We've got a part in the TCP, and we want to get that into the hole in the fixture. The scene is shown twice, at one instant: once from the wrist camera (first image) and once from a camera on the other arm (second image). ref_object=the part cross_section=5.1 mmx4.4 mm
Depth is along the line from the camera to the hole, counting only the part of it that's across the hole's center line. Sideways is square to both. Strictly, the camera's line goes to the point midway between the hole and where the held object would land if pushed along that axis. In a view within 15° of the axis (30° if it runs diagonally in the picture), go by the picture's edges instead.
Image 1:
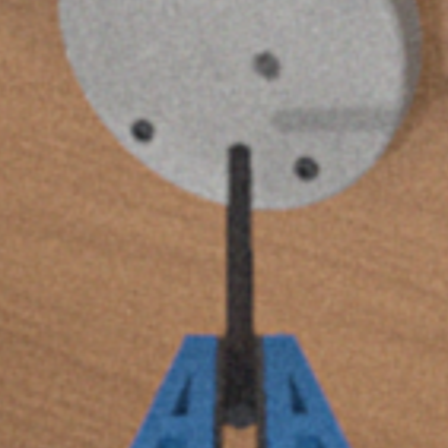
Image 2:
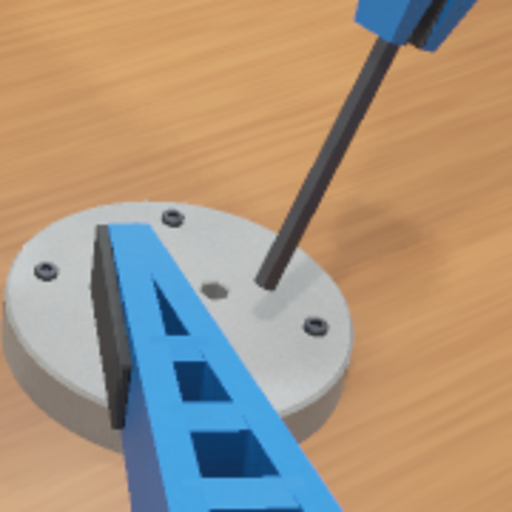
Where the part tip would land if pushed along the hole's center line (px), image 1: [261, 126]
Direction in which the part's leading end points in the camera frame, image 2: [-0.39, 0.88, 0.26]

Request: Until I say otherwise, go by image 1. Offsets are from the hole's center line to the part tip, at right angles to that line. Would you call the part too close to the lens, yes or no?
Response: No

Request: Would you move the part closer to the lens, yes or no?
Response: Yes

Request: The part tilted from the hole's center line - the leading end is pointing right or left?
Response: Left

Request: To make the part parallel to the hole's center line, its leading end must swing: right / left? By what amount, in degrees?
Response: Right, 19.8°
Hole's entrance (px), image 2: [215, 289]
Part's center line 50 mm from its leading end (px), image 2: [380, 58]
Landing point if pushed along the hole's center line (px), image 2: [256, 326]

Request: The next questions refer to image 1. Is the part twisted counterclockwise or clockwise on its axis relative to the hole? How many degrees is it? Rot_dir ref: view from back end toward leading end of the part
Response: Hard to tell from this view: probably between 5.0° clockwise and 28.0° counterclockwise. A closer look or another angle would help.
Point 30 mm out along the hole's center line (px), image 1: [195, 145]
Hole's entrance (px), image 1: [266, 67]
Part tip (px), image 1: [239, 152]
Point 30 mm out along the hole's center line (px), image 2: [236, 168]
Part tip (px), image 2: [264, 285]
